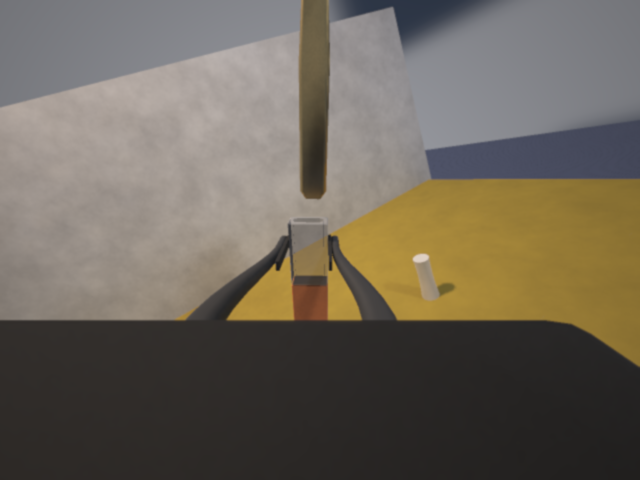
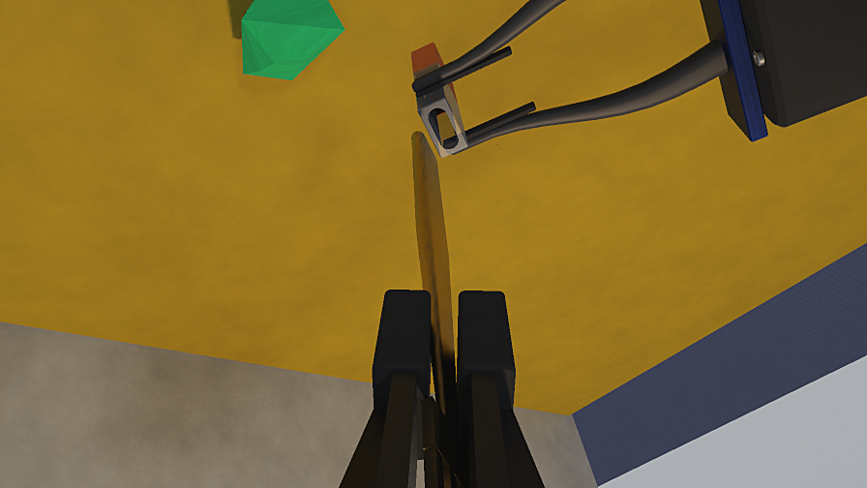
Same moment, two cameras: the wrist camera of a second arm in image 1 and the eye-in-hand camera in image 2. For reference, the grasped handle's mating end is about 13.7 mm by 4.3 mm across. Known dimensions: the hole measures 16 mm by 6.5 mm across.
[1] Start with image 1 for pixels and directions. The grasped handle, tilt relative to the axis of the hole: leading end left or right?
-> left
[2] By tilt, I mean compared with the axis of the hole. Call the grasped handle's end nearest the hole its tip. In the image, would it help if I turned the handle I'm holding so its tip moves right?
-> Yes
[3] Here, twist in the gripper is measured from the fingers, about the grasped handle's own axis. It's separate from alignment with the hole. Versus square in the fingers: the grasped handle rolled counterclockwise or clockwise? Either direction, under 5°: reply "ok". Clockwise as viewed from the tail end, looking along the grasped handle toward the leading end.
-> counterclockwise
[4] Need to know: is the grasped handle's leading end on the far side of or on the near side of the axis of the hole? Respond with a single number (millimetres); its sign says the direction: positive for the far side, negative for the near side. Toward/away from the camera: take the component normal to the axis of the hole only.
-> 6.7
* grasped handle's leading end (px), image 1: (312, 198)
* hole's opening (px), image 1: (308, 220)
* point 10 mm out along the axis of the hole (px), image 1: (307, 201)
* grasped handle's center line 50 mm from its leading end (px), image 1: (314, 89)
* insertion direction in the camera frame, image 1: [0.00, 0.93, 0.38]
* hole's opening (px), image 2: (443, 129)
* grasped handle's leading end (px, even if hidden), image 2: (423, 144)
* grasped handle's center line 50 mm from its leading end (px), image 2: (430, 221)
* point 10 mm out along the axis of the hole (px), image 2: (445, 141)
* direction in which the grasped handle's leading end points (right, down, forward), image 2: [-0.05, -0.53, 0.85]
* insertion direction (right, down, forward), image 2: [-0.06, -0.56, 0.83]
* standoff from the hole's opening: 9.6 mm
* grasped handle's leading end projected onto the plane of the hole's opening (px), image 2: (422, 132)
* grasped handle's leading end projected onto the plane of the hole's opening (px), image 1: (313, 215)
